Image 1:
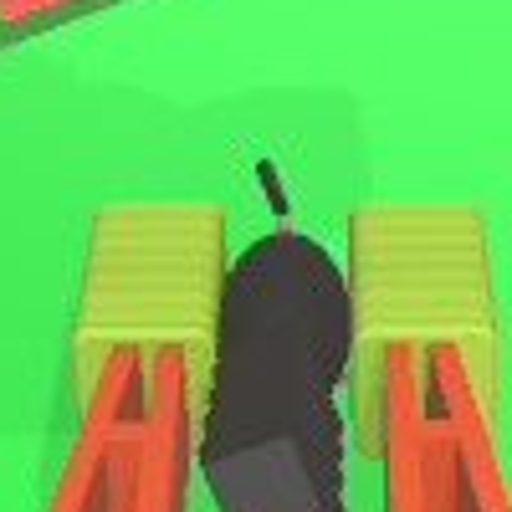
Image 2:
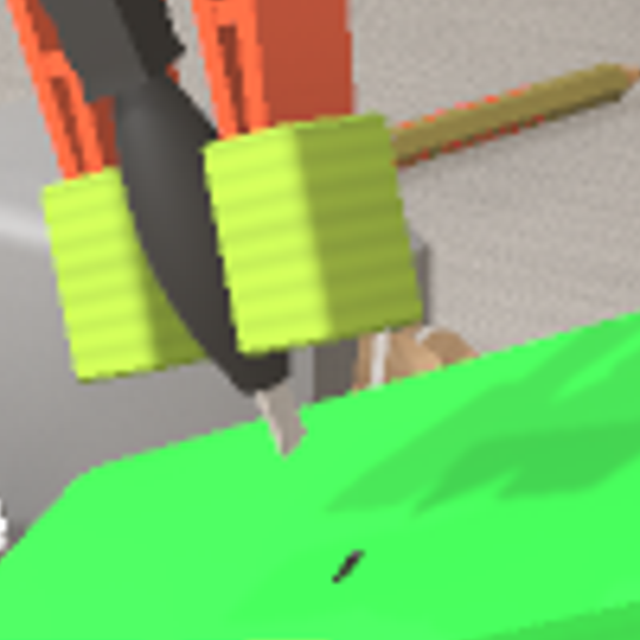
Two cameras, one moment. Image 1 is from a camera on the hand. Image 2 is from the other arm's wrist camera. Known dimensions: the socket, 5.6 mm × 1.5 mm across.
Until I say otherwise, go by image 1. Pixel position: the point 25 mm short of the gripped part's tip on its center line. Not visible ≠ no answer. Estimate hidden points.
(283, 345)
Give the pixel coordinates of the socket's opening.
(272, 189)
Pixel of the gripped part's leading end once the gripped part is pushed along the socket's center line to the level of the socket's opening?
(294, 206)
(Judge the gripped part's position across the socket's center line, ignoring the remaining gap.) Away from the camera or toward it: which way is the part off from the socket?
away
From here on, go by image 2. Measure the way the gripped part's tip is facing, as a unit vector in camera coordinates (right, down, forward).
[0.39, 0.88, 0.26]
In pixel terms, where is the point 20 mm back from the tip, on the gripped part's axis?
(201, 228)
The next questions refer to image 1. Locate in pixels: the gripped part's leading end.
(292, 241)
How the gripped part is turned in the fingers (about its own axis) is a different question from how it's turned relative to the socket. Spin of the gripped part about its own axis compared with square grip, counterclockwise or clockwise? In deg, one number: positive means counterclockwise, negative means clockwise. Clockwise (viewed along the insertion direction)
20.6
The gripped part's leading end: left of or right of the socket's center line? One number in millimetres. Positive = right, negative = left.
2.1
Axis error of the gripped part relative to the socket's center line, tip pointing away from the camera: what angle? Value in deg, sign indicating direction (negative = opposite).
-0.1
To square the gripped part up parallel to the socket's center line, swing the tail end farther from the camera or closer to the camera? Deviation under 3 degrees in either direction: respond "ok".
ok
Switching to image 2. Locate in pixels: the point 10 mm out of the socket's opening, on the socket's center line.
(303, 460)
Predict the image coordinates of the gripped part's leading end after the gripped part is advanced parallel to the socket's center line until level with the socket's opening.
(343, 557)
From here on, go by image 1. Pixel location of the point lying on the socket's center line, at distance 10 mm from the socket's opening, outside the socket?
(269, 220)
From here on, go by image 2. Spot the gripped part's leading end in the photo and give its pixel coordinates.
(294, 444)
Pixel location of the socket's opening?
(348, 565)
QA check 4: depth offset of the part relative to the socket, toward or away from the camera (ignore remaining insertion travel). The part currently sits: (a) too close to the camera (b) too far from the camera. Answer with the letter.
b
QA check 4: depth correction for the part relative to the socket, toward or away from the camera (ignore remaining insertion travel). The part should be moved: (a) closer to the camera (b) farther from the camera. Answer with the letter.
a
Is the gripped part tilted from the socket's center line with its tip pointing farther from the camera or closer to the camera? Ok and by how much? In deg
0.0 degrees
